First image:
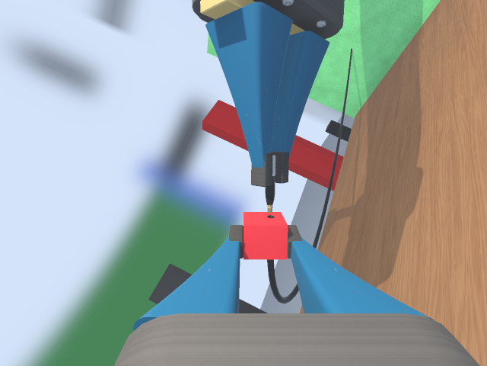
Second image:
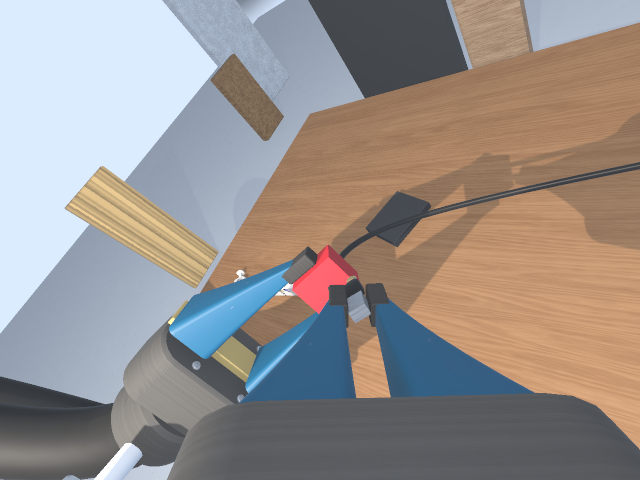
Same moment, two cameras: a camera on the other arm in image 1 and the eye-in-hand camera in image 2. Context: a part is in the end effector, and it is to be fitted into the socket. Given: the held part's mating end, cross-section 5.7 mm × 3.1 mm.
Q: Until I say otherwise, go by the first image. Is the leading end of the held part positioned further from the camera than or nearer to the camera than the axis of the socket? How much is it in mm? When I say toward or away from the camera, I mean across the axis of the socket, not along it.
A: 10.1 mm further
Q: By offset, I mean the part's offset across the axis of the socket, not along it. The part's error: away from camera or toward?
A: Away from the camera.
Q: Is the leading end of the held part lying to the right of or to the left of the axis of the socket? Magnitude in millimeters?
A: 0.6 mm left
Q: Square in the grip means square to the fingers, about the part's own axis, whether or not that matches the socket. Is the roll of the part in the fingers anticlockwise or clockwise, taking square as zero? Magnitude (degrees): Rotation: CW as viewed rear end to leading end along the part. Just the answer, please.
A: 31° anticlockwise
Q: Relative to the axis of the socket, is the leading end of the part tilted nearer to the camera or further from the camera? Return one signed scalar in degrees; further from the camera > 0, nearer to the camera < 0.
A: -2
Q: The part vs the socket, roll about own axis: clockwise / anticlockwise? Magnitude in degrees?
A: 12° clockwise
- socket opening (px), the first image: [270, 216]
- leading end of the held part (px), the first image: [270, 211]
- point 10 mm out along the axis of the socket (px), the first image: [271, 200]
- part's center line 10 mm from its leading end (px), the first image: [270, 196]
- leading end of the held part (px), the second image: [351, 279]
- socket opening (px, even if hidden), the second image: [336, 290]
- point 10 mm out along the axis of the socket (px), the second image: [337, 300]
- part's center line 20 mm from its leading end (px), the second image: [355, 296]
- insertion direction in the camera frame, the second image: [0.01, -0.33, 0.95]
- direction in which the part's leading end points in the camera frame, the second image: [-0.02, -0.30, 0.95]
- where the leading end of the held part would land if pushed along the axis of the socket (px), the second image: [351, 278]
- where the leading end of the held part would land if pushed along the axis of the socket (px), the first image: [270, 212]
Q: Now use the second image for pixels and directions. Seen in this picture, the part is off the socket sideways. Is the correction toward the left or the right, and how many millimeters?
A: Toward the left, 8.3 mm
